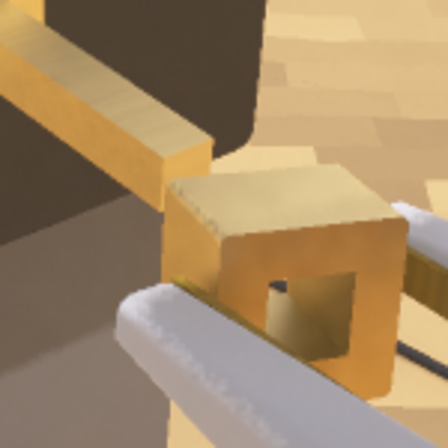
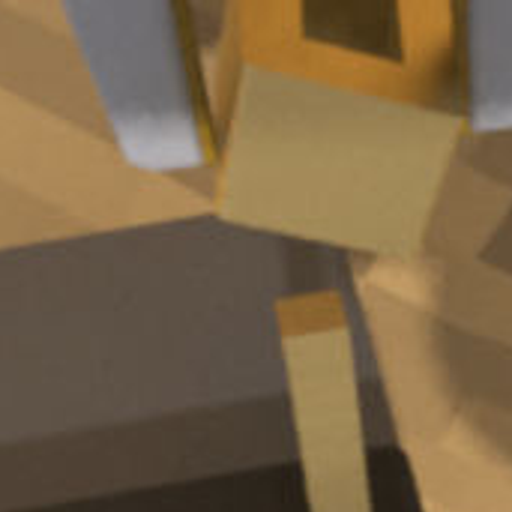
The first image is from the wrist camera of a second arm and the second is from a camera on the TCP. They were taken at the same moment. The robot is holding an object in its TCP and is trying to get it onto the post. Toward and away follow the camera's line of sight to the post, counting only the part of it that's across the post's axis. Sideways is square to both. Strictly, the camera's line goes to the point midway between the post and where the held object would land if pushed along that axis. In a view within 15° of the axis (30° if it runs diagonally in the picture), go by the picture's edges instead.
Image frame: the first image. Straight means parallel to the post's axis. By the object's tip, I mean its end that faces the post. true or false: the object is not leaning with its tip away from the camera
false

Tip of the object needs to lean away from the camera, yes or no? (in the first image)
No

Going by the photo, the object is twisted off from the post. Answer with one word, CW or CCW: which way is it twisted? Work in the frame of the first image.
CW

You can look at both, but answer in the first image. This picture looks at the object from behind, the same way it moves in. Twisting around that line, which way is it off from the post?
Clockwise.

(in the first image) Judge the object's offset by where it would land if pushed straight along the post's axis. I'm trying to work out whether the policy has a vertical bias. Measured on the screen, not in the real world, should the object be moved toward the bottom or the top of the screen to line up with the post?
Top

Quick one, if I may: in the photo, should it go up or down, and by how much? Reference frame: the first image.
Up, 3.1 mm

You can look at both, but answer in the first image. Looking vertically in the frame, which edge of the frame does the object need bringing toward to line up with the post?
The top edge
